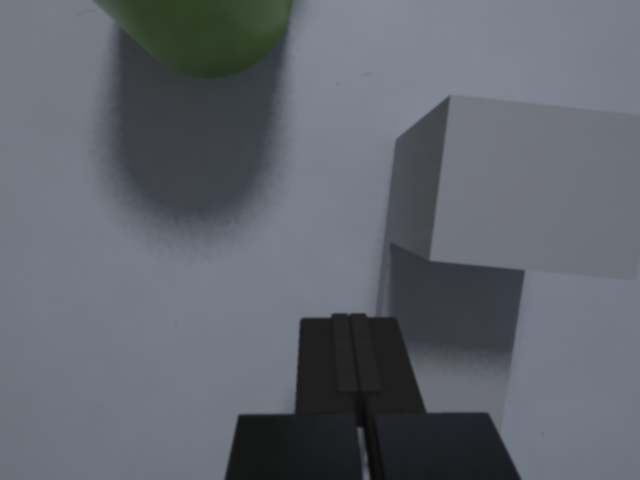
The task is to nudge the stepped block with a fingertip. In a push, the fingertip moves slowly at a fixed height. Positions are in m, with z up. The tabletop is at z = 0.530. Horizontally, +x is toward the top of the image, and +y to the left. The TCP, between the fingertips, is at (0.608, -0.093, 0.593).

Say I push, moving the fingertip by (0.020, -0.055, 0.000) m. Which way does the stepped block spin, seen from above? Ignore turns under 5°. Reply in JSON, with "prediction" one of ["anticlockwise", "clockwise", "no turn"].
{"prediction": "no turn"}

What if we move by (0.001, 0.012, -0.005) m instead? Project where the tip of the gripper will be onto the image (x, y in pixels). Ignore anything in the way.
(307, 321)

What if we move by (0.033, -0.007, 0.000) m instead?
(371, 219)

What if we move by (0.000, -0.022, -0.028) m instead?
(400, 305)

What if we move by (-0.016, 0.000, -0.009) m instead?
(345, 368)

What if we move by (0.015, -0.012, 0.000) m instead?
(388, 280)

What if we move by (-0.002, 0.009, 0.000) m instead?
(318, 335)
